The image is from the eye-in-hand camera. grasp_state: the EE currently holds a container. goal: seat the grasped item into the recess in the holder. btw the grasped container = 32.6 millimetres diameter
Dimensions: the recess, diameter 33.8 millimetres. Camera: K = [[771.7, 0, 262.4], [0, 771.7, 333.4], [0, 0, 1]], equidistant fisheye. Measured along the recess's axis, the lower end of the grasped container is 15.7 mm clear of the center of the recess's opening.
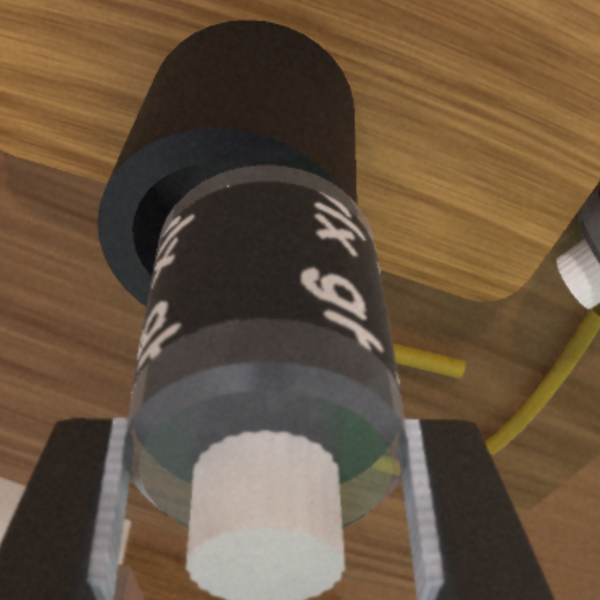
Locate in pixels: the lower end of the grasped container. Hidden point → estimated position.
(266, 251)
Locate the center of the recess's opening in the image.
(225, 242)
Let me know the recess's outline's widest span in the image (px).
189
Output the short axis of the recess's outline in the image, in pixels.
147
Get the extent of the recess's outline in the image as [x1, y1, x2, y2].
[132, 162, 320, 312]
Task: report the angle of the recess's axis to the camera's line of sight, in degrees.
39
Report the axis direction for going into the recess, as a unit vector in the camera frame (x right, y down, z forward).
[0.08, -0.70, 0.71]
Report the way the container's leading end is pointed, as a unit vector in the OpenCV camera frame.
[0.01, -0.68, 0.74]
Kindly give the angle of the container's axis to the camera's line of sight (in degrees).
37
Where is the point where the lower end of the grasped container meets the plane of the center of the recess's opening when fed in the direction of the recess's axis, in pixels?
(274, 193)
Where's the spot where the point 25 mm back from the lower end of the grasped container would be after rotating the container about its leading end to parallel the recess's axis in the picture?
(251, 373)
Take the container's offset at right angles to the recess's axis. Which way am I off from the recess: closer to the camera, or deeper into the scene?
Closer to the camera.
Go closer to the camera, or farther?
Farther.
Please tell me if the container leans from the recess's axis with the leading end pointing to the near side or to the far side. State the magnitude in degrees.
3° to the far side
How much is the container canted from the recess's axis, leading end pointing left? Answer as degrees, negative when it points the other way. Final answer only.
4
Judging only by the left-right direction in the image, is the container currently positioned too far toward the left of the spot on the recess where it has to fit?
No
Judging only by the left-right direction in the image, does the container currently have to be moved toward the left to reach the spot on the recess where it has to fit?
Yes
